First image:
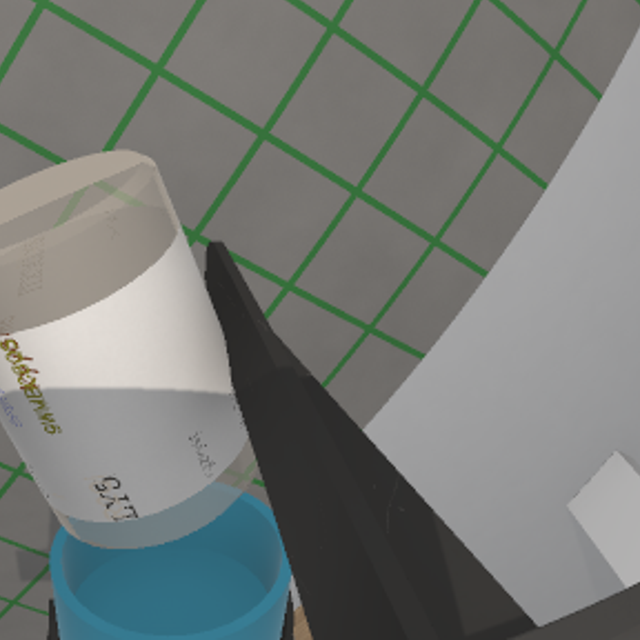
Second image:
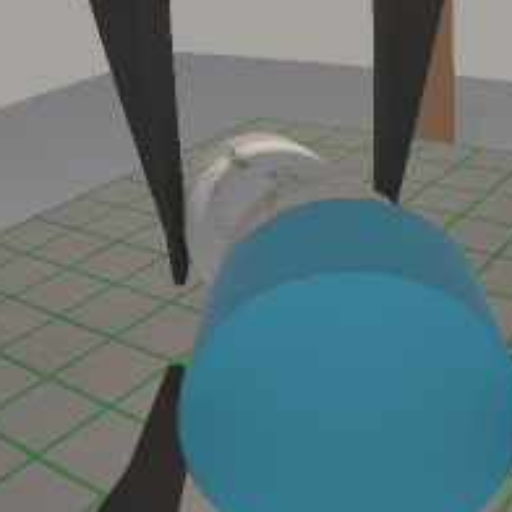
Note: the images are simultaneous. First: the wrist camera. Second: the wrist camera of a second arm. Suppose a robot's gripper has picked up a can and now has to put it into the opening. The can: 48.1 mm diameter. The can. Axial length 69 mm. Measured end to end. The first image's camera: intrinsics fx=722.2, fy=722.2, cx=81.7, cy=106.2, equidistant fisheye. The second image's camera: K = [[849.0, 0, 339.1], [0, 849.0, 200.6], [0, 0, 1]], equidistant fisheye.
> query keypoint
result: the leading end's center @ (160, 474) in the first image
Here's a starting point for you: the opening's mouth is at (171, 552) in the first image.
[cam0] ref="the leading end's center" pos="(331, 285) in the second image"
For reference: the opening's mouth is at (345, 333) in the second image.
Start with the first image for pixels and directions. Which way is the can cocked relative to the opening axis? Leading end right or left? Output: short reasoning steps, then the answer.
Leading end at (160, 474)
50 mm back along its center line: (70, 288)
If it were straight, that would be at (157, 273)
The difference has a component of 87.3 px left
At about 5.25 px/mm, that's 87.3 / 5.25 = 16.6 mm
Its back end leans asin(16.6 / 50) = 19° that way, so its leading end points right
Answer: right
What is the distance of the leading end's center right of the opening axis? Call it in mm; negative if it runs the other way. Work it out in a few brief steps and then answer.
Leading end at (160, 474), opening at (171, 552)
Gap along the axis ≈ 25.7 mm
Pushed straight in, it lands at (160, 551)
Its miss has a component of 11.5 px left
Scale that way ≈ 4.22 px/mm
Offset = 11.5 / 4.22 = 2.7 mm
Answer: -2.7
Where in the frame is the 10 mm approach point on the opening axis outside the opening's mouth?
(172, 524)
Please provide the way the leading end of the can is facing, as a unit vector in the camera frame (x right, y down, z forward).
[0.39, 0.91, 0.15]
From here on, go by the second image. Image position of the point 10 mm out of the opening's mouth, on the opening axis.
(344, 312)
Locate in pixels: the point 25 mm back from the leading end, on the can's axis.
(298, 253)
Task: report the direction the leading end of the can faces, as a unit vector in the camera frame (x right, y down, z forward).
[0.35, 0.24, -0.91]
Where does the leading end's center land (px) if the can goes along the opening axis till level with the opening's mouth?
(332, 336)
